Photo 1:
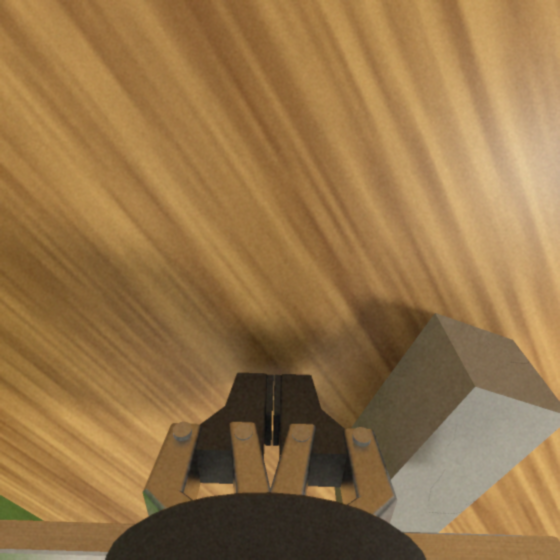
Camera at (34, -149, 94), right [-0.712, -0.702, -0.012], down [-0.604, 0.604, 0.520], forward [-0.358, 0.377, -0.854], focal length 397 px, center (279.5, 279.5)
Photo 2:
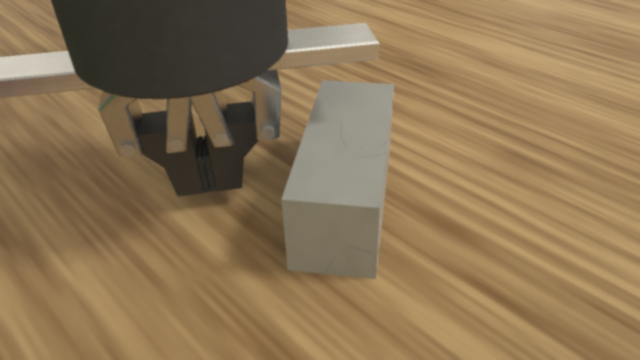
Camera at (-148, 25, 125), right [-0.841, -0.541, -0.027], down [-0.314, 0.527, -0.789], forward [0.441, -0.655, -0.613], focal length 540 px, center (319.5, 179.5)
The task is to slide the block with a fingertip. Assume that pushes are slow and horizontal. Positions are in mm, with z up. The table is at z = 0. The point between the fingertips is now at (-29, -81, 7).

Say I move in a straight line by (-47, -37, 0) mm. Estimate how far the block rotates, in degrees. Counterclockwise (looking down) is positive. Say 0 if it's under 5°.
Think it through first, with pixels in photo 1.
The push goes from (273, 390) to (463, 406).
In photo 1, it goes mostly right.
The center of mass is at (424, 440). Projected to the push's height, it's at (418, 421).
The push's line passes above the center of mass.
Pushing right, above the center of mass, turns it clockwise.
Answer: -51
